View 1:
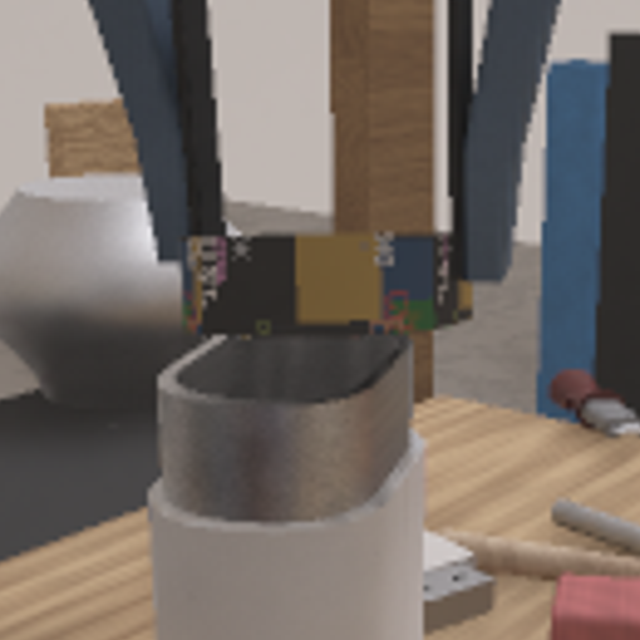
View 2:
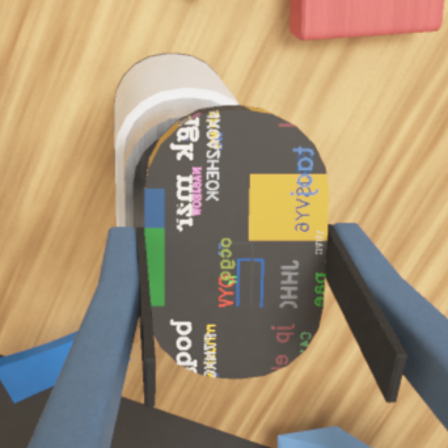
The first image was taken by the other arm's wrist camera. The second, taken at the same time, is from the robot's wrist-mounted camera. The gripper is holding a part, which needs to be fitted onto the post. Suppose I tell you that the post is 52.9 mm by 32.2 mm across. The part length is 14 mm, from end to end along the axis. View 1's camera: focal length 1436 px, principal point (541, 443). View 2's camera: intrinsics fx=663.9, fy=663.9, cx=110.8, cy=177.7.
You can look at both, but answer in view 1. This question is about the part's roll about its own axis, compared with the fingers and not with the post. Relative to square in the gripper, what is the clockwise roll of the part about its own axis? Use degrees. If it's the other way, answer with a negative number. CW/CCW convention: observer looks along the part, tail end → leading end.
0

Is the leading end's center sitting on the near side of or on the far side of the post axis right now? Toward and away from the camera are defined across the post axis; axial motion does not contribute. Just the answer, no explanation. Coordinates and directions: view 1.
Near side

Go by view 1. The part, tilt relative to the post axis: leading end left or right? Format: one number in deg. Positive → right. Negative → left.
1

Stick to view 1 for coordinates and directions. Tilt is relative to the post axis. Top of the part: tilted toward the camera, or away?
Away

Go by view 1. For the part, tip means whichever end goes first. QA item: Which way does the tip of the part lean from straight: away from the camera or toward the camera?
The tip leans 10° toward the camera.

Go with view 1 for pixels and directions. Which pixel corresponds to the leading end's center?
(338, 324)

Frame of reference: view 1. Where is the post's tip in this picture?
(292, 358)

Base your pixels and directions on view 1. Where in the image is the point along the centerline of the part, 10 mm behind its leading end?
(336, 259)

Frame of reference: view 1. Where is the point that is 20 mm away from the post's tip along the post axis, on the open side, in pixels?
(289, 230)

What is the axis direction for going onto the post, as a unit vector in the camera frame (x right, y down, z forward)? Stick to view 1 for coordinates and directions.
[-0.03, 0.95, 0.31]

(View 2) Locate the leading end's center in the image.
(228, 232)

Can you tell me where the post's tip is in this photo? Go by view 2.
(193, 223)

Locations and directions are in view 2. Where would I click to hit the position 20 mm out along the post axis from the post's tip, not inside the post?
(204, 262)

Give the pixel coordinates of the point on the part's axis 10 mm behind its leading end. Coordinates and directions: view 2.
(232, 244)

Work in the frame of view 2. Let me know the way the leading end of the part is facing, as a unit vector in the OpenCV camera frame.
[0.07, -0.18, 0.98]

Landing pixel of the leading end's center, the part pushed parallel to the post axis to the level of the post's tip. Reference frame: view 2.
(224, 222)

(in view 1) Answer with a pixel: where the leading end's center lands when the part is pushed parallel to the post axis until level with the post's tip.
(338, 360)
